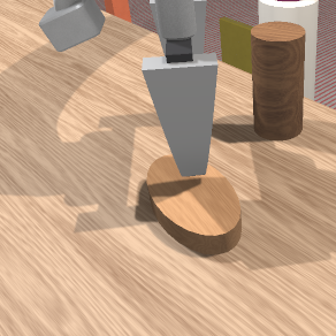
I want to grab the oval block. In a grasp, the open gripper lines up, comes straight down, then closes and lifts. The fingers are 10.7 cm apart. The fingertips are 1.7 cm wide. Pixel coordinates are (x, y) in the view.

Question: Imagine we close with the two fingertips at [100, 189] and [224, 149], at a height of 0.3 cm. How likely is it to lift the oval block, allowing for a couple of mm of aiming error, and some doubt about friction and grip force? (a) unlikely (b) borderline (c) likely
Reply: b
